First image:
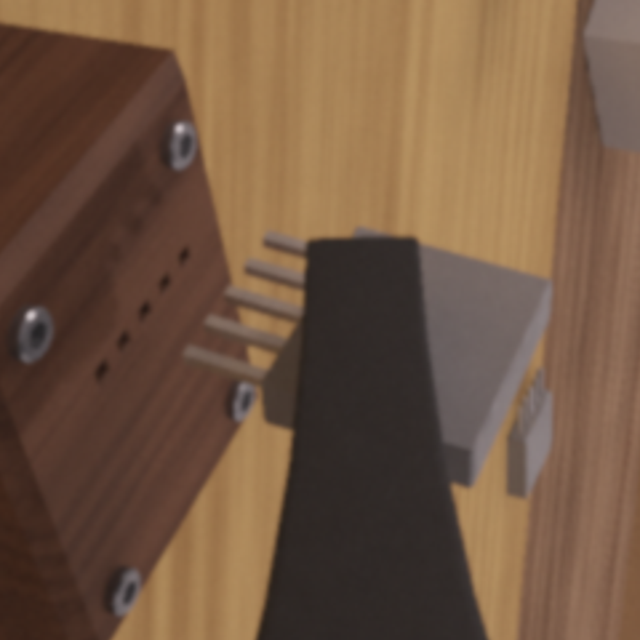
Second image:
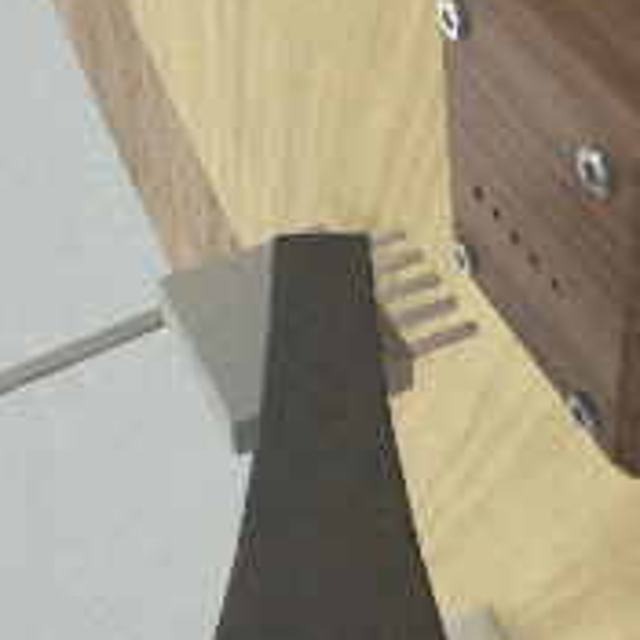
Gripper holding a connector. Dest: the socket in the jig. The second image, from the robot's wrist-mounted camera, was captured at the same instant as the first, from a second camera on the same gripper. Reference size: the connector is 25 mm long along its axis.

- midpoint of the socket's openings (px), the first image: (145, 313)
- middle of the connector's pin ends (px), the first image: (227, 294)
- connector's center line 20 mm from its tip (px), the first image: (458, 363)
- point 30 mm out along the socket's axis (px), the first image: (485, 389)
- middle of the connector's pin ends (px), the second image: (438, 277)
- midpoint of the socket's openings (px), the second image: (514, 238)
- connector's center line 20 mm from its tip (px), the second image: (242, 347)
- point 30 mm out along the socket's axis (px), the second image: (219, 365)
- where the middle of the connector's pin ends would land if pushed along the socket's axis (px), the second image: (506, 247)
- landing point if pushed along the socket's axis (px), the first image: (147, 276)
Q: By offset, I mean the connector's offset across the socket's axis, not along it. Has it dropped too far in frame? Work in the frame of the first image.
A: No
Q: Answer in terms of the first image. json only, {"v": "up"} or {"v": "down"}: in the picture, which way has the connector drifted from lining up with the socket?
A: {"v": "up"}
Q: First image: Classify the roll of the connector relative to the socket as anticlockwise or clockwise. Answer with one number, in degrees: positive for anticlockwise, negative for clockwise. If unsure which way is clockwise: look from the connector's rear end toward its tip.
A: 0
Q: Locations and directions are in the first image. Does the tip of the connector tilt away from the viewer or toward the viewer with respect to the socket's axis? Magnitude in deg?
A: toward, 4°
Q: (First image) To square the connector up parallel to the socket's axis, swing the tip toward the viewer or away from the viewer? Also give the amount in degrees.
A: away, 4°
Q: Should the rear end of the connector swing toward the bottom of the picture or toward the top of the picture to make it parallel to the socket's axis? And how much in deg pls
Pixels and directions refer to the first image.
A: up, 4°
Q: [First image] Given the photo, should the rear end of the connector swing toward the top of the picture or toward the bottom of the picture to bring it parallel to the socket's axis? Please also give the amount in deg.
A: up, 4°
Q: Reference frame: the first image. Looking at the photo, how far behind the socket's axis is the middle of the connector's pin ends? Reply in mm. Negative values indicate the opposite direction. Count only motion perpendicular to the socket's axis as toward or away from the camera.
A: -1.0
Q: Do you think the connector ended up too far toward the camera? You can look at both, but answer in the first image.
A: Yes
